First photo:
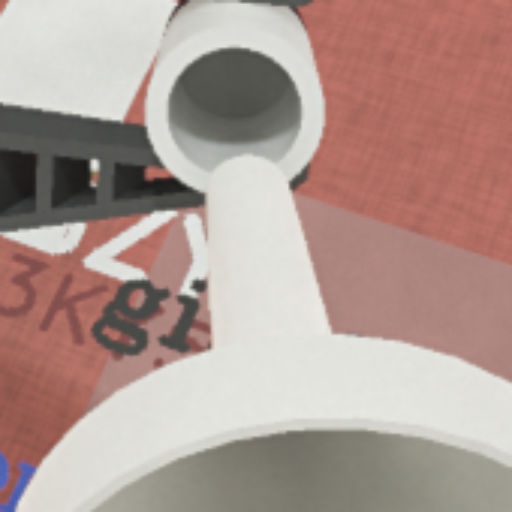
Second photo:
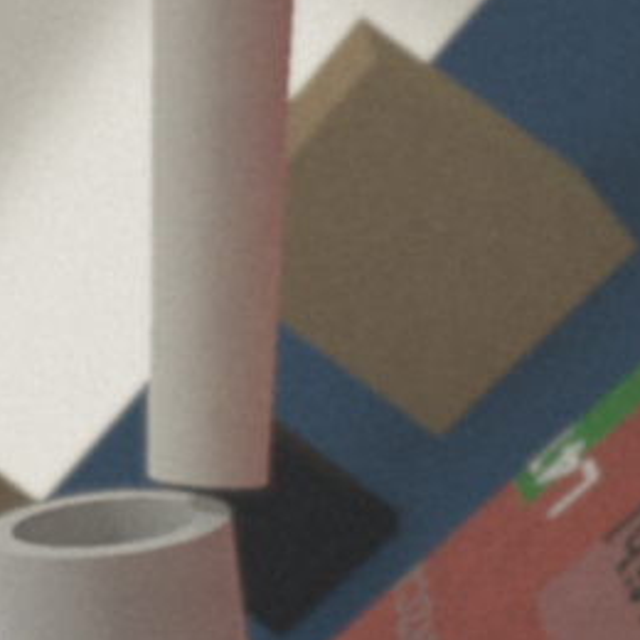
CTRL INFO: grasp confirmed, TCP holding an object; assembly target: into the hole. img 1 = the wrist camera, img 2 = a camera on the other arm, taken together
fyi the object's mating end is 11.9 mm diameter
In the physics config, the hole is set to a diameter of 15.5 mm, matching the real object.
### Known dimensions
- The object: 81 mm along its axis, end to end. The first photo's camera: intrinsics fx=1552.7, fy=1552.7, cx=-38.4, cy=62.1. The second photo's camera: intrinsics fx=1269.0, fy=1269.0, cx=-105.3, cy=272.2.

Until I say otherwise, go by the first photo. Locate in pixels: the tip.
[247, 193]
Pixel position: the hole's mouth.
[234, 112]
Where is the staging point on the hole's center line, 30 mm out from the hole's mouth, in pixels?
[233, 181]
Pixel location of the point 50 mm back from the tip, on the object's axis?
[287, 445]
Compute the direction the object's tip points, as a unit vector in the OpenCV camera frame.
[0.10, -0.35, 0.93]
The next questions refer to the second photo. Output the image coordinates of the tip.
[206, 478]
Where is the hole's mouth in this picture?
[103, 521]
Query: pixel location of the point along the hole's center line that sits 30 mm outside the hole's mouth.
[56, 160]
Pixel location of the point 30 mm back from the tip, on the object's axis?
[218, 119]
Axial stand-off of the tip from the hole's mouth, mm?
2.2 mm
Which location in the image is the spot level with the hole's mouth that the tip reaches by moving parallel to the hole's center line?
[210, 504]
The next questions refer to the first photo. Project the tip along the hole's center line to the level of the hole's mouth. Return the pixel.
[247, 188]
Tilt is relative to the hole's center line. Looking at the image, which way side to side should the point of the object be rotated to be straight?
Right
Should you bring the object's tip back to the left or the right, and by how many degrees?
The right, 4°
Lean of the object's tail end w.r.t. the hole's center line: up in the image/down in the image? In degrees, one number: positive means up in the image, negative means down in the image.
-9
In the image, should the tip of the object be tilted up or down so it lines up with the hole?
down
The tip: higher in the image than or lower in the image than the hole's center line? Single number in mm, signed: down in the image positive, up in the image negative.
8.9
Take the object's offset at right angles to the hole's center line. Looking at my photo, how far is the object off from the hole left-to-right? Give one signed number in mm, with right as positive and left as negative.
+1.8 mm
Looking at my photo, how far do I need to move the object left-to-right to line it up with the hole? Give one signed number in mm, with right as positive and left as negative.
-1.8 mm
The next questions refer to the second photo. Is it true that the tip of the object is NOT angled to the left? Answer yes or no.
no
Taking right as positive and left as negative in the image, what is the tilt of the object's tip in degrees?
-9°
